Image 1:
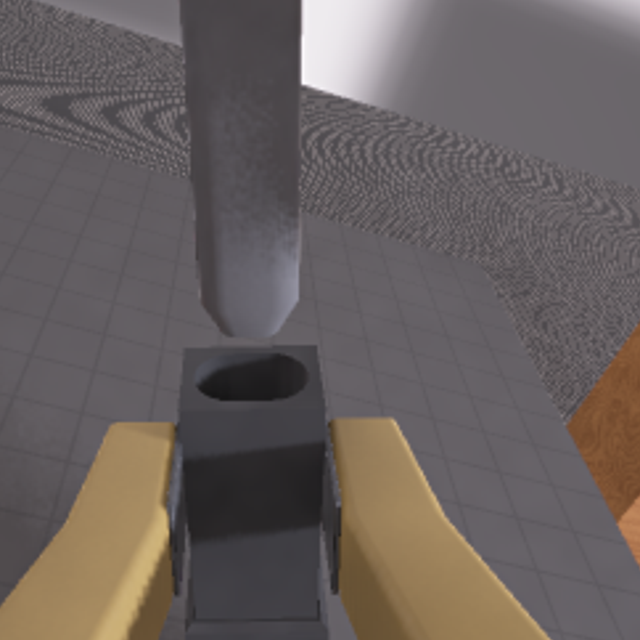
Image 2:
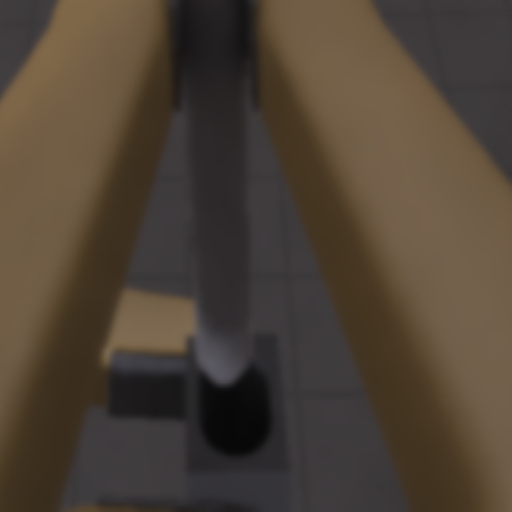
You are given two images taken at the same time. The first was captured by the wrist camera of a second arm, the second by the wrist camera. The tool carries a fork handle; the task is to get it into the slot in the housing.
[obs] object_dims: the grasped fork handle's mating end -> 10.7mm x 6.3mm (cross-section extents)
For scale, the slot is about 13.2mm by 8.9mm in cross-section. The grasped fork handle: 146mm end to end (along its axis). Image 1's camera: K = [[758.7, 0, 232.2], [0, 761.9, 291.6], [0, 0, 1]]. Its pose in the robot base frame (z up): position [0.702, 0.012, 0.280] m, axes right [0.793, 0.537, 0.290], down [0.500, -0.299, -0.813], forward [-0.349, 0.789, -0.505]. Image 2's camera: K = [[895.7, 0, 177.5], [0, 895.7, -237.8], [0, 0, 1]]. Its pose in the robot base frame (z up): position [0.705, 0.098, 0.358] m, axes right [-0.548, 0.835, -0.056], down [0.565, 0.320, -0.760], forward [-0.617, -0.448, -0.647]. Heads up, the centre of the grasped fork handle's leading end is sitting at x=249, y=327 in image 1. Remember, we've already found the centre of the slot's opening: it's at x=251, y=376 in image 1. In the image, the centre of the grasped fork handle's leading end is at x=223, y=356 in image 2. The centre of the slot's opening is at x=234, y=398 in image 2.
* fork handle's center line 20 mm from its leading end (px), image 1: x=244, y=153
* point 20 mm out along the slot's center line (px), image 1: x=247, y=219
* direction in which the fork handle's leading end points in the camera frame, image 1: [0.03, 0.86, 0.51]
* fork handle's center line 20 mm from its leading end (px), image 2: x=219, y=233
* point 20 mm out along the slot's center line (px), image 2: x=230, y=282
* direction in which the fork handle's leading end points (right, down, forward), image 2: [0.04, 0.93, 0.37]
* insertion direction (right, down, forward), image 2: [0.05, 0.93, 0.37]
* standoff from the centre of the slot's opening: 7.5 mm
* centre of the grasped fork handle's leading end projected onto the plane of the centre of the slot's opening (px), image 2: x=225, y=398
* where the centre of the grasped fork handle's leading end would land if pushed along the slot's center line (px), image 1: x=251, y=382

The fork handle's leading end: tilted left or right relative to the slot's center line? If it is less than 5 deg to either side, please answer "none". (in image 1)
none

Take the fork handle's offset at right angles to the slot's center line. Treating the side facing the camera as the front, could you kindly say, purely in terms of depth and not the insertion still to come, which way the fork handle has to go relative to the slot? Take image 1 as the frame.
Toward the back
